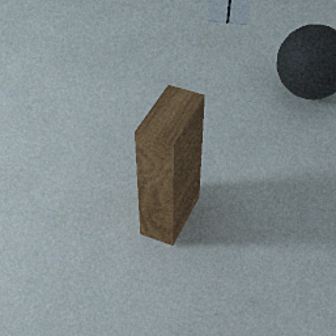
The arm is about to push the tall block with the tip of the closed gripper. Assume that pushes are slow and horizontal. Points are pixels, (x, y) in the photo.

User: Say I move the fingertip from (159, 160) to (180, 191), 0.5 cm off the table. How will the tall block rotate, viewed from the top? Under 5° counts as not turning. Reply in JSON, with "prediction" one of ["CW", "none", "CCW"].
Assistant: {"prediction": "CW"}
